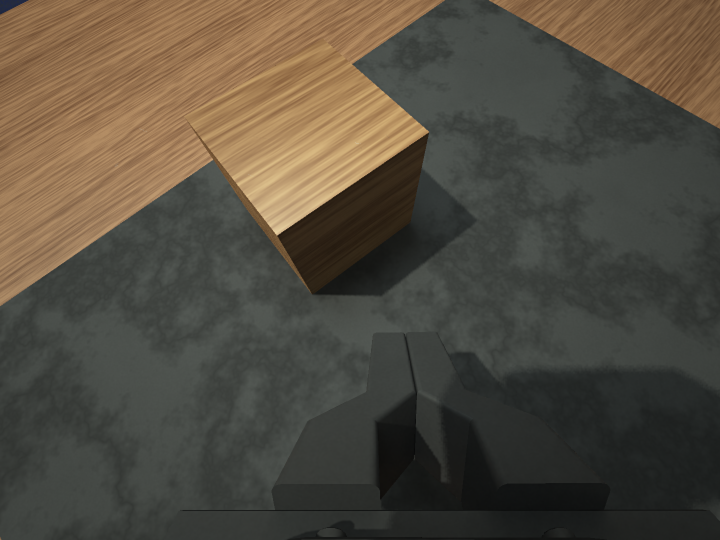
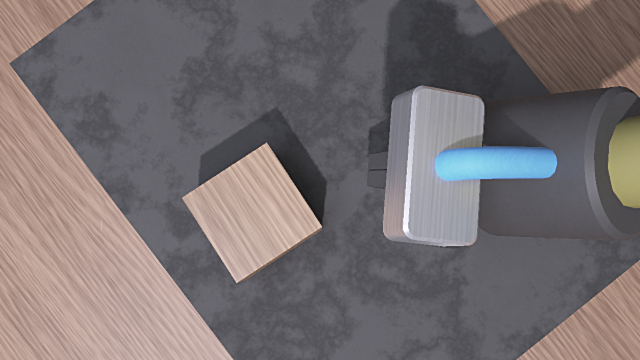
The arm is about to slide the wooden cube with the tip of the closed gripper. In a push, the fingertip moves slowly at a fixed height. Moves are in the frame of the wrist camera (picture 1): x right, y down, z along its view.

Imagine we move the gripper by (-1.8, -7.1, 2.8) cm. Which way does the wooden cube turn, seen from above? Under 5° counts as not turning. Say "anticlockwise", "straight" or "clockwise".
anticlockwise

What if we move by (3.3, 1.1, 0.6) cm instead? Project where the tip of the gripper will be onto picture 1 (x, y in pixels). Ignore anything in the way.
(501, 392)
